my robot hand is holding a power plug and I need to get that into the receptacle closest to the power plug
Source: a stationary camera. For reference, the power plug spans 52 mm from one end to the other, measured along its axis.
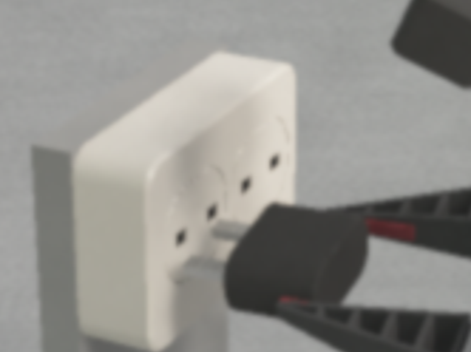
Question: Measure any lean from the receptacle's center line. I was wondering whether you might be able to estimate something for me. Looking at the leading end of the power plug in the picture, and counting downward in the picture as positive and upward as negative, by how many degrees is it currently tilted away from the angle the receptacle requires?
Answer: +2°

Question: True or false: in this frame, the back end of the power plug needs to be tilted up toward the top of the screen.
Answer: False

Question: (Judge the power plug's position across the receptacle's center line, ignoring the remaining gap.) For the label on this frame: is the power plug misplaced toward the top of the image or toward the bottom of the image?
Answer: Bottom

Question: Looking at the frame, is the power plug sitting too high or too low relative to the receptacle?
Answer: Too low

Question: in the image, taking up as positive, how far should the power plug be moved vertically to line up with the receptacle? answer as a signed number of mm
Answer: +7 mm

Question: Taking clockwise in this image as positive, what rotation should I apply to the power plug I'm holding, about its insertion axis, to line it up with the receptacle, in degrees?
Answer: +10°

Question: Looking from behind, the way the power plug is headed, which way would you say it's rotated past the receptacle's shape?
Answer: Counterclockwise.
